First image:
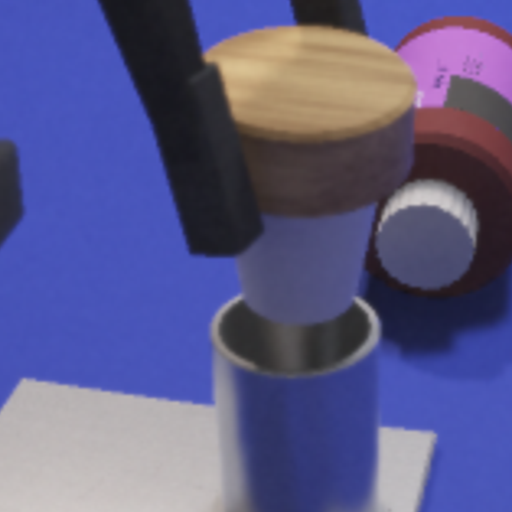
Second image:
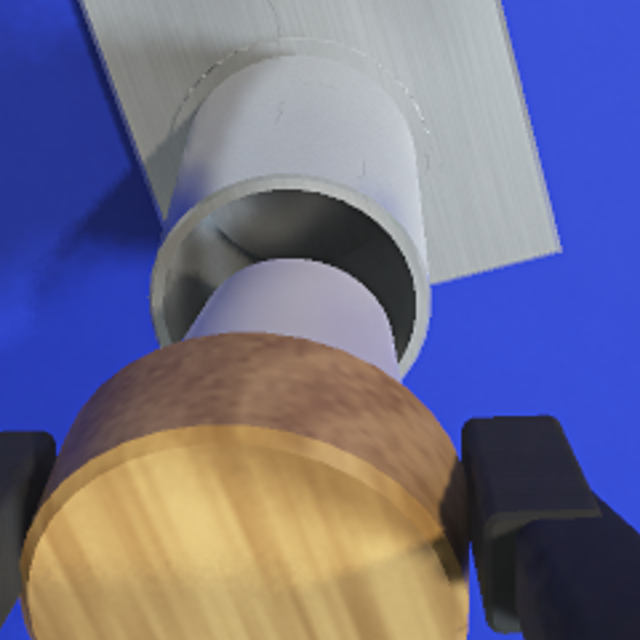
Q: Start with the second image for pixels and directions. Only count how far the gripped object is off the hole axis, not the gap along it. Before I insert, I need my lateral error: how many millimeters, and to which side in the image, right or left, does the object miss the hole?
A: 0.8 mm, right

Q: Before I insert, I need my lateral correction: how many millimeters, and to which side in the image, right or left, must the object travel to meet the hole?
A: 0.8 mm, left

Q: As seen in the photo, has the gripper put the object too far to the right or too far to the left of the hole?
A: It has put it too far to the right.

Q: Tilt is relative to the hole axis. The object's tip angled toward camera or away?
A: toward

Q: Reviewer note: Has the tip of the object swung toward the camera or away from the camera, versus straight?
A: The tip has swung 5° toward the camera.

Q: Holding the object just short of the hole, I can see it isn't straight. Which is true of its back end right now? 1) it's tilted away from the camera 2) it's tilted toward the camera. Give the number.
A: 1

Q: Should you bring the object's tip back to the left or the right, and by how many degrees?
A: The left, 4°

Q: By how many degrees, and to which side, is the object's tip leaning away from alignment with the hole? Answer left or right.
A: 4 degrees, right

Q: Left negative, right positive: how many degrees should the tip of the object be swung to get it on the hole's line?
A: -4°
